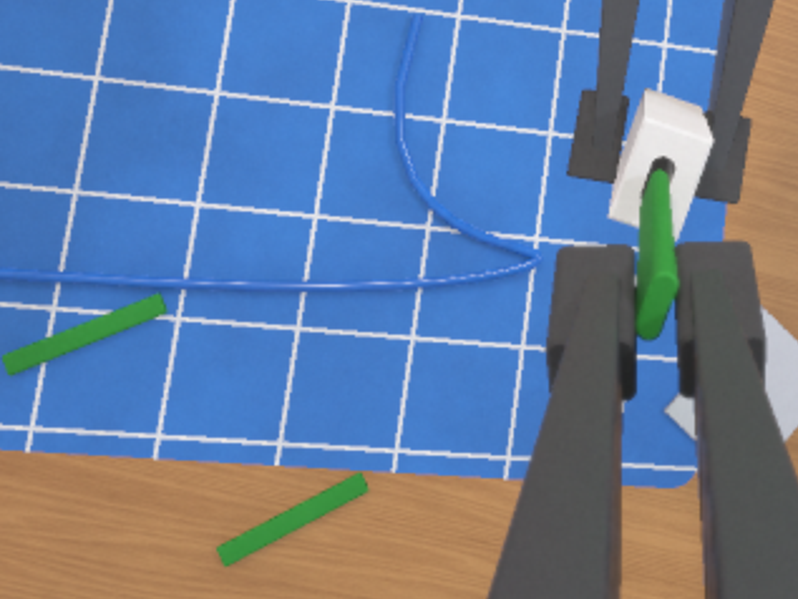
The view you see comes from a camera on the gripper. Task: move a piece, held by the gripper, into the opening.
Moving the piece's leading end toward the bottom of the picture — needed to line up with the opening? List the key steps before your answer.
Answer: Tip at (654, 193), opening at (657, 183)
Gap along the axis ≈ 2.1 mm
Pushed straight in, it lands at (654, 190)
Its miss has a component of 7.7 px toward the bottom of the picture
Scale that way ≈ 5.18 px/mm
Offset = 7.7 / 5.18 = 1.5 mm
So: No
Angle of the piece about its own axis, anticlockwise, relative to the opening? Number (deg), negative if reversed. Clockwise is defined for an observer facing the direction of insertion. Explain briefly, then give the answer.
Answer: Across its tip, its midline runs from (645, 190) to (663, 196)
Matched to the opening, that would run from (645, 190) to (663, 196)
So it's rolled about 0°
So: 0
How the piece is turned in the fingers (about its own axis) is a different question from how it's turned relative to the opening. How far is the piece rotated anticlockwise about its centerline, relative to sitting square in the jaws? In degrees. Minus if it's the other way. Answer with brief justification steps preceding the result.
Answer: Across its tip, its midline runs from (645, 190) to (663, 196)
Square in the fingers, that would run from (645, 193) to (663, 193)
So it's rolled about 21° clockwise
So: -21
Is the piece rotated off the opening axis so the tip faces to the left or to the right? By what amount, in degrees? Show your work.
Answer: Tip at (654, 193)
50 mm back along its center line: (655, 275)
If it were straight, that would be at (655, 275)
The difference has a component of 0.0 px to the left
At about 7.26 px/mm, that's 0.0 / 7.26 = 0.0 mm
Its back end leans asin(0.0 / 50) = 0° that way
So: 0°
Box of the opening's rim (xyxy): [640, 156, 675, 209]
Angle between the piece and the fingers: 21°
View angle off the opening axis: 12°
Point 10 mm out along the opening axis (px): (658, 195)
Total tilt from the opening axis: 0°
